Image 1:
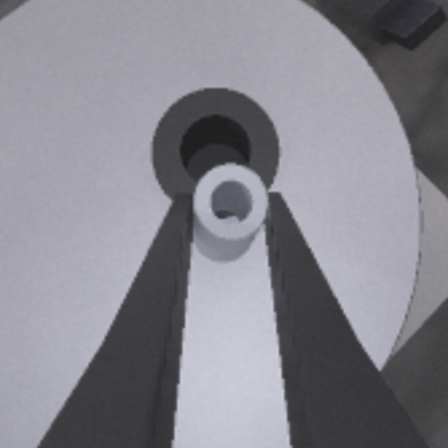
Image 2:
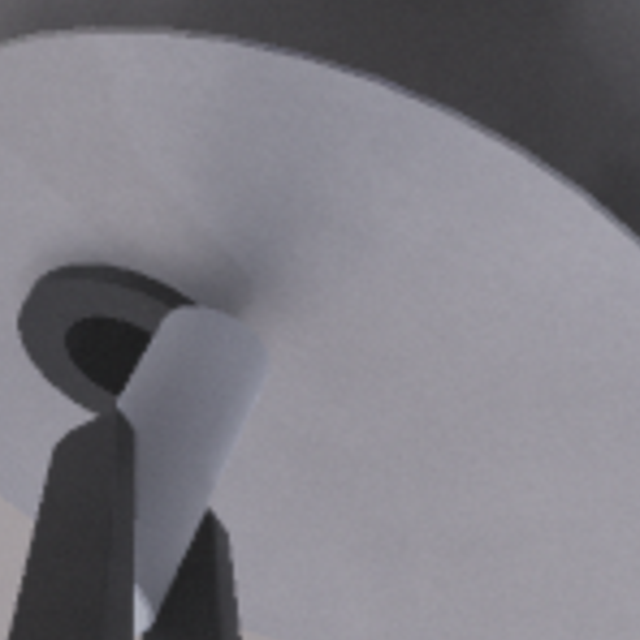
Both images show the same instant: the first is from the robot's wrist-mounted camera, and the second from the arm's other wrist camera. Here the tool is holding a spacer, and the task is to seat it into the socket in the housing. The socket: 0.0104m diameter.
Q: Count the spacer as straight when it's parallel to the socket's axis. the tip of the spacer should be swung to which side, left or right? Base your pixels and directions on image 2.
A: left
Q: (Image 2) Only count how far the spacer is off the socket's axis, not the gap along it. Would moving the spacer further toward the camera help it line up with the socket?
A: No
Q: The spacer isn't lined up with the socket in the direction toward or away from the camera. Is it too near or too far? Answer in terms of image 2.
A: Too near
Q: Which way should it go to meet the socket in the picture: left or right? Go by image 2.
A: Left
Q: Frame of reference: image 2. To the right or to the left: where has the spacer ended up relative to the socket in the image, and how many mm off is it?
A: To the right, 6 mm
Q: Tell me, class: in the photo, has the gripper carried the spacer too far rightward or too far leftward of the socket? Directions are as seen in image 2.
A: It has carried it too far rightward.
